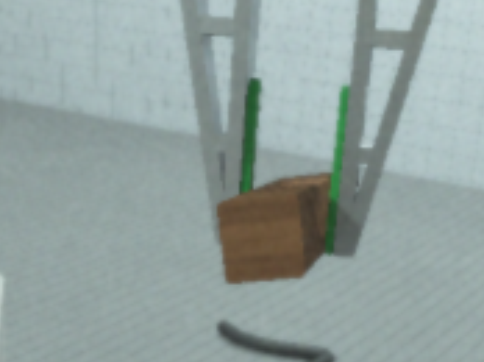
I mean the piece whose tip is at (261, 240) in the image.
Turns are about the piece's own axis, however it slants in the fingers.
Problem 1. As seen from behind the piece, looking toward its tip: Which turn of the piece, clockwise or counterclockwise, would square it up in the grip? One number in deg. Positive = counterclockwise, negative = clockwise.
11.3
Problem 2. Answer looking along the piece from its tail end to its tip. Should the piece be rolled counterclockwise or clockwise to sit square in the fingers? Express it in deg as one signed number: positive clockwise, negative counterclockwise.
-11.3
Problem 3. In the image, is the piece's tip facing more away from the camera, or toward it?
Toward
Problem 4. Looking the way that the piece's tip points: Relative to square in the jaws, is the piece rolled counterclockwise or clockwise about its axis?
Clockwise
